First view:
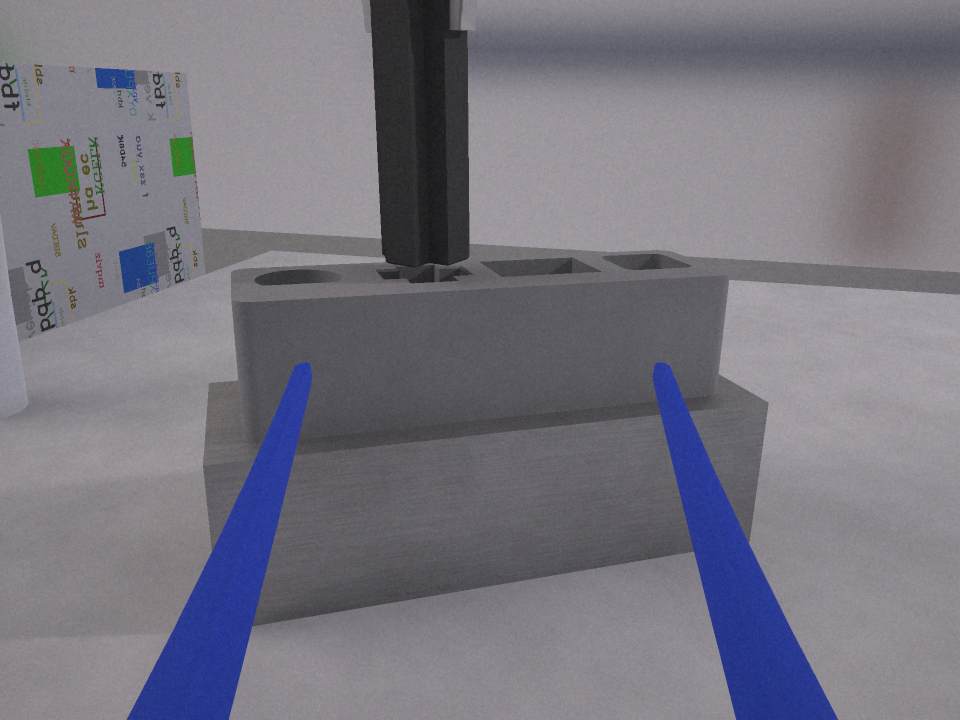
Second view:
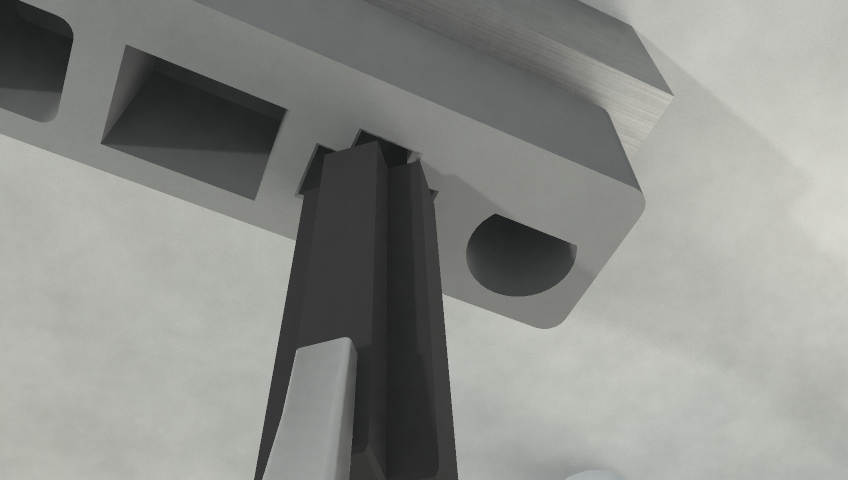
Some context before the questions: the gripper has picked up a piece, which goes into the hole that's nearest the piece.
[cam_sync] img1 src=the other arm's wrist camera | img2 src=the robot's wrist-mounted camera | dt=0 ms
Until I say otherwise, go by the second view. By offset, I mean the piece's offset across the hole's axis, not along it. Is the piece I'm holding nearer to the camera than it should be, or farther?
It's nearer than it should be.
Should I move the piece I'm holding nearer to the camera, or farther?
I should move it farther.
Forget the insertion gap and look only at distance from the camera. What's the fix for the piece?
Move it away from the camera.
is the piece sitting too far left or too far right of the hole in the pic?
too far right
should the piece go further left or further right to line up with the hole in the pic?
further left
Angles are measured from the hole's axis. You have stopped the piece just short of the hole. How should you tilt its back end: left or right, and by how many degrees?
Left, 2°
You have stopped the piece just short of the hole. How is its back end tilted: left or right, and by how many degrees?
Right, 2°
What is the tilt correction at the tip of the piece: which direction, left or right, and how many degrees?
Right, 2°
